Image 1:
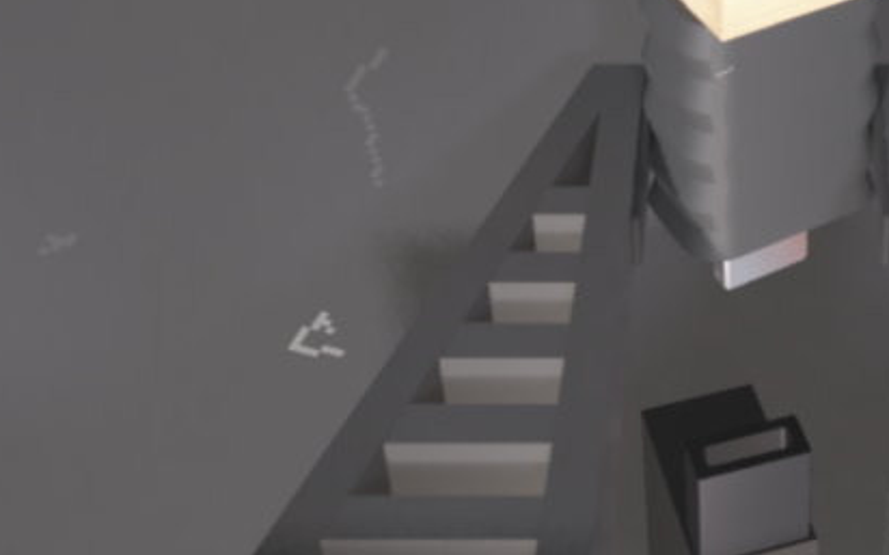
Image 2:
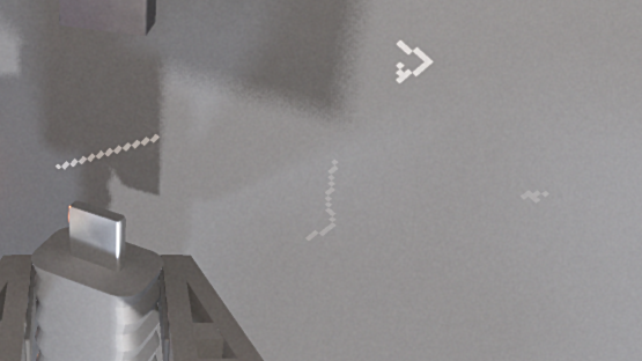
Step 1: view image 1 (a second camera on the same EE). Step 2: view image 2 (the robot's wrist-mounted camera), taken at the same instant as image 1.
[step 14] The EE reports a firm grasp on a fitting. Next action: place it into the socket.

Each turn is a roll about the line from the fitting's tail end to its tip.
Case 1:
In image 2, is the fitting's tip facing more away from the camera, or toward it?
Toward
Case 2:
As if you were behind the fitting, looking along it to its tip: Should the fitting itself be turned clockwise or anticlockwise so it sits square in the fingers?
Clockwise
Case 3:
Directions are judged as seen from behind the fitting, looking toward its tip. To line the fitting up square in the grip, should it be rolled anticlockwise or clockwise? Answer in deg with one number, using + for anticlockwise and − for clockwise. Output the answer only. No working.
-30
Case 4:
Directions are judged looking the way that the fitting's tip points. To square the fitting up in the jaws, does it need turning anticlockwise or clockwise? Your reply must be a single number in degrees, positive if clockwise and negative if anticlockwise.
30
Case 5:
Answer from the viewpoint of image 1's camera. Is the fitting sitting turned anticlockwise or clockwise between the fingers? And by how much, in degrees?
Anticlockwise, 30°
